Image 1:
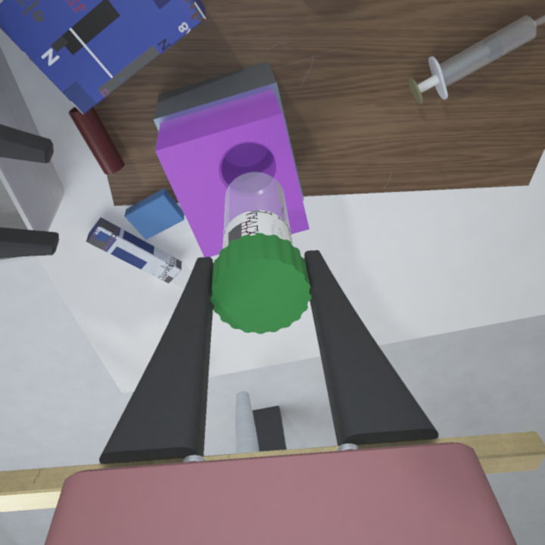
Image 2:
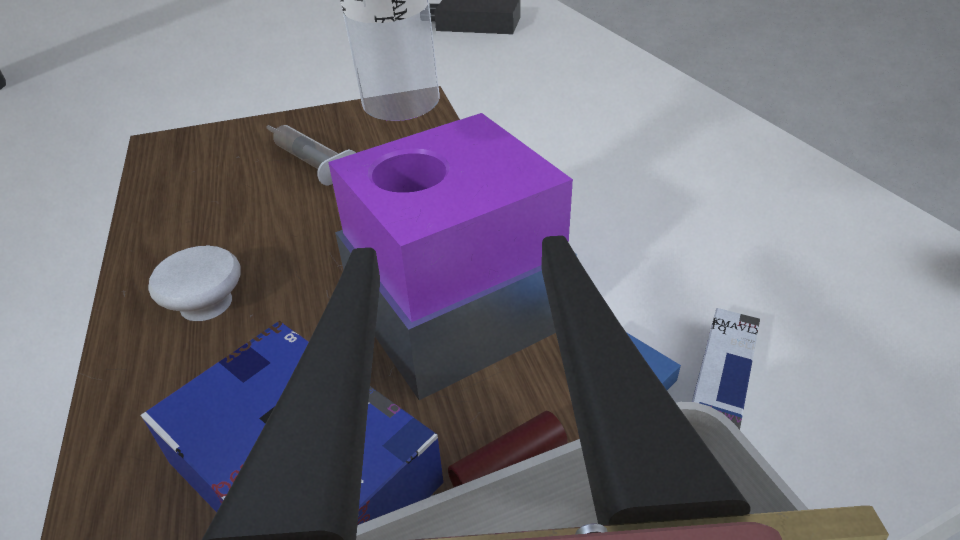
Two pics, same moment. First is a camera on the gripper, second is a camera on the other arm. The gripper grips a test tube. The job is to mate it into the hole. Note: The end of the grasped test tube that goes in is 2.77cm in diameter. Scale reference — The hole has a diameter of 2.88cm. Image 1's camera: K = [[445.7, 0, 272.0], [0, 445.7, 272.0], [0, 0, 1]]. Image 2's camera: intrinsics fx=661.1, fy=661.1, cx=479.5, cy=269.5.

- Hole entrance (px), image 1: (249, 170)
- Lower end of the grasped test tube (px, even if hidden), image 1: (254, 198)
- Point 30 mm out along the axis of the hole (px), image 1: (254, 200)
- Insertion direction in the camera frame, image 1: [-0.13, -0.64, 0.76]
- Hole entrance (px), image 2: (408, 169)
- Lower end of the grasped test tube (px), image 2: (401, 101)
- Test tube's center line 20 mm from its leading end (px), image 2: (392, 49)
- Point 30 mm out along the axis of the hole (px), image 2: (399, 97)
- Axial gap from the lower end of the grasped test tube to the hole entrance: 28 mm
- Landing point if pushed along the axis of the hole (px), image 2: (409, 169)
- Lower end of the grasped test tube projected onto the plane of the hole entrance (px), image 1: (249, 170)
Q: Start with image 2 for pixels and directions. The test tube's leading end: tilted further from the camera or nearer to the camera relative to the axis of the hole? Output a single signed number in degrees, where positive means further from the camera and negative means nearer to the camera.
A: 4
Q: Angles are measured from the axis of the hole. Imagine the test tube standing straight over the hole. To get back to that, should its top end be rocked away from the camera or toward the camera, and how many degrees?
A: Away from the camera, 4 degrees.
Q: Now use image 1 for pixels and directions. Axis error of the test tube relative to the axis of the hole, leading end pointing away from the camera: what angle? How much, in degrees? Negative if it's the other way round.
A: 3
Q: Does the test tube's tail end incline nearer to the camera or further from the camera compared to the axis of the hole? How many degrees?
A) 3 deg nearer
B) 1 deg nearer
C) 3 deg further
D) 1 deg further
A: A
